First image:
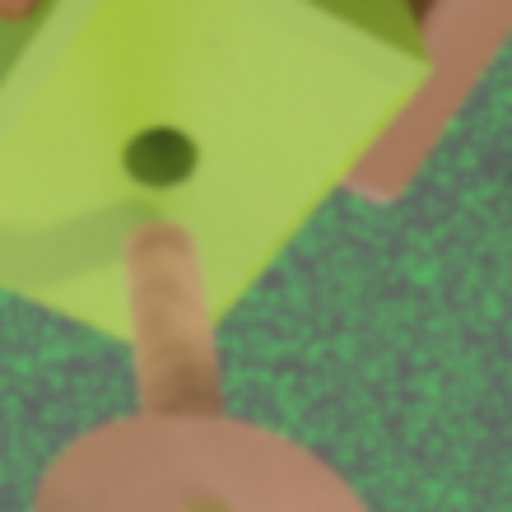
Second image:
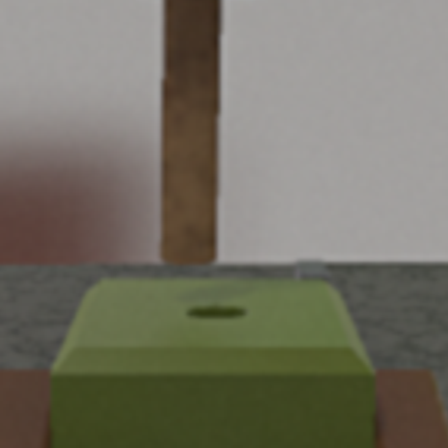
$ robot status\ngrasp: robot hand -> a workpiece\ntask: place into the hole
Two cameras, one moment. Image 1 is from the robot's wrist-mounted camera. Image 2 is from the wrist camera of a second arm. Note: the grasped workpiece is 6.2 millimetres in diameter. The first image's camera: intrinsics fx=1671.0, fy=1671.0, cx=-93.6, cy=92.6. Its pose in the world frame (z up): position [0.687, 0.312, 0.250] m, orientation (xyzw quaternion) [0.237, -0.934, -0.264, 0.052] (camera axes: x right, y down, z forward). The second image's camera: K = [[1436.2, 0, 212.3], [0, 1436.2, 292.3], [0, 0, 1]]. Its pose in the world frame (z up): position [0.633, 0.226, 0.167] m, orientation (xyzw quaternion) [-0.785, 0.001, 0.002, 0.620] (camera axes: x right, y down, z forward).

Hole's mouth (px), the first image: [160, 159]
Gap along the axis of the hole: 4.7 mm
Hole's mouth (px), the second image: [216, 311]
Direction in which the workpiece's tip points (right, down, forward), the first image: [0.05, -0.50, 0.86]
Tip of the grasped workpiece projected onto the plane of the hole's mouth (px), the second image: [188, 301]
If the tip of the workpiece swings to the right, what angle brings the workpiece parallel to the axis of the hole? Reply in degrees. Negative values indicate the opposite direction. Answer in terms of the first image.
1
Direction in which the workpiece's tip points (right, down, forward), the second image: [-0.02, 0.97, 0.24]
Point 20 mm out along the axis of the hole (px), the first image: [181, 311]
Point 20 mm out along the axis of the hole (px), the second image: [216, 121]
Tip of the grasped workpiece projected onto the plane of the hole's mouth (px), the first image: [155, 217]
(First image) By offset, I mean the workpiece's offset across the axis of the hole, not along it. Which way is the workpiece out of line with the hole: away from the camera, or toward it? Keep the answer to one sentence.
It is out of line away from the camera.
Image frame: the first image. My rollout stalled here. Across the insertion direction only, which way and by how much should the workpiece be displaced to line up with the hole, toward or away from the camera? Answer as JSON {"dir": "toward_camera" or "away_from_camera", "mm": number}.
{"dir": "toward_camera", "mm": 6.1}
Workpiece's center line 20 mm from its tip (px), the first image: [182, 406]
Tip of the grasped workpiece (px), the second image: [188, 259]
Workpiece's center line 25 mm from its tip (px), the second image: [192, 25]
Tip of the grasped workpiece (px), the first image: [159, 250]
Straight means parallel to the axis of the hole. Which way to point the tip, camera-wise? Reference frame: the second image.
Toward the camera.
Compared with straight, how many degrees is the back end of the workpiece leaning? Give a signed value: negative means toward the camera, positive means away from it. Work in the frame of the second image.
-2°
